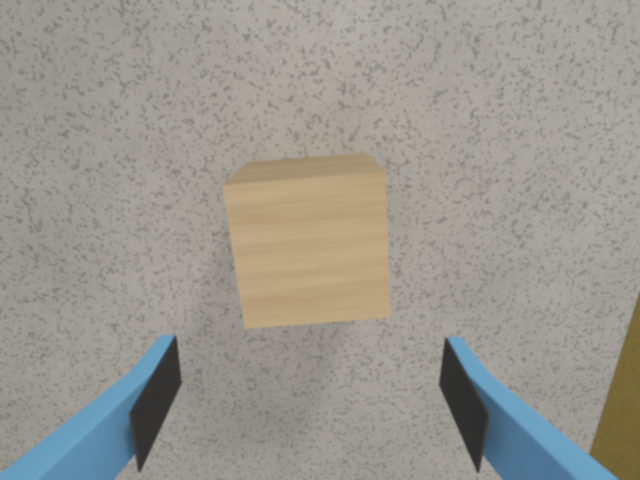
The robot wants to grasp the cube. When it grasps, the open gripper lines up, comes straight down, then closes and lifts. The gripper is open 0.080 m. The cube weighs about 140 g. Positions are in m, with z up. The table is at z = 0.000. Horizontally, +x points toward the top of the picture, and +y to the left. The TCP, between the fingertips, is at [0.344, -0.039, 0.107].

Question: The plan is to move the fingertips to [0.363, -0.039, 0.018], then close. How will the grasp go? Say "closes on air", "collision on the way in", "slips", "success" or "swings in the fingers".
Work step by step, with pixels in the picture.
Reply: Open fingertips: [229, 219] and [391, 221]
Their height above the table: 0.018 m
Way in: clear.
The fingers overlap it by 0.043 m from their tips.
Width at the pads: 0.062 m
Once gripped, the pads press on it about 5° from head-on.
Weight: about 140 g
Center of mass: [311, 231], 0.002 m horizontally from the middle of where it's gripped
The pads can hold that.
Answer: success
